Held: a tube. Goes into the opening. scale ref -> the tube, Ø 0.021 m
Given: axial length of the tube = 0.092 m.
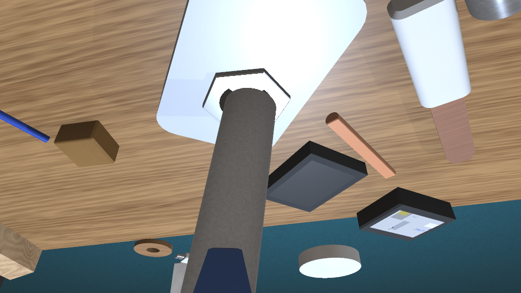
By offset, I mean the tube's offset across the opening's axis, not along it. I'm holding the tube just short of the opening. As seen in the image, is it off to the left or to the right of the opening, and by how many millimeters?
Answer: To the right, 2 mm
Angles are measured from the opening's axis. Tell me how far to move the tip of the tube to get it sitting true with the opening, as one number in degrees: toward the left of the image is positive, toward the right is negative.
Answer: 6.7°
